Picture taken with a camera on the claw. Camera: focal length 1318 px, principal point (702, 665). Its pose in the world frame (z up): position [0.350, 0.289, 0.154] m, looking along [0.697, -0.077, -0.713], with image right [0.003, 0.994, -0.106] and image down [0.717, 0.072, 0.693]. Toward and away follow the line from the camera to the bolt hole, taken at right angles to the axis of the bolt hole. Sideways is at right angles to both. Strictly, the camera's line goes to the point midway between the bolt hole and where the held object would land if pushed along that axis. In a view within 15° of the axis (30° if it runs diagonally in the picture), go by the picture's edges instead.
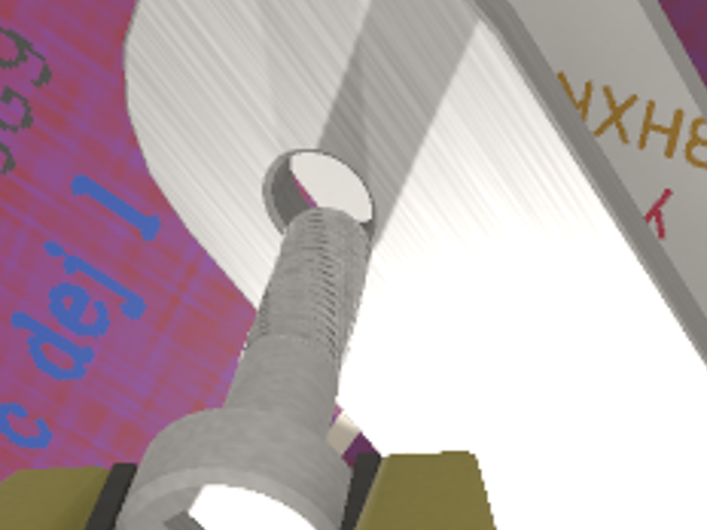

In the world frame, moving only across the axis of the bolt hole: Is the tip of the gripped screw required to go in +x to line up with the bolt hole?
No

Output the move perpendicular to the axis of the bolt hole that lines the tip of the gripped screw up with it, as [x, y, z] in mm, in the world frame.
[-3.0, -0.8, 0.0]

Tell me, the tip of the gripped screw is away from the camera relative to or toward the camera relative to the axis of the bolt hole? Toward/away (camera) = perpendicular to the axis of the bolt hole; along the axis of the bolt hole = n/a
Away

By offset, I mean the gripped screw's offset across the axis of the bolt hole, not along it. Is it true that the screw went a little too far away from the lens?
Yes

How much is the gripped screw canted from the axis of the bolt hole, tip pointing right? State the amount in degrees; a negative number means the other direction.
-7

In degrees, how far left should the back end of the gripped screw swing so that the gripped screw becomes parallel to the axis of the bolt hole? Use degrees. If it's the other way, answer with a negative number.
7

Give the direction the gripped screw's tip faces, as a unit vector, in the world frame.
[0.01, -0.17, -0.98]

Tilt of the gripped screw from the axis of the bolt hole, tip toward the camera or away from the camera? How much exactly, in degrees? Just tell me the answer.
Away, 7 deg
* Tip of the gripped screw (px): (329, 245)
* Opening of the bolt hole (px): (319, 205)
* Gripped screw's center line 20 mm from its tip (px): (295, 358)
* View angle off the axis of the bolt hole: 33 deg
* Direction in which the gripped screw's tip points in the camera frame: [-0.07, -0.69, 0.72]
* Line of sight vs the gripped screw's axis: 28 deg
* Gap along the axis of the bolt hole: 2 mm
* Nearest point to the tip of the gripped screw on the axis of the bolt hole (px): (313, 214)
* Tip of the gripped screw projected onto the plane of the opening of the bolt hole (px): (335, 237)
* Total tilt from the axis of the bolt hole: 10 deg
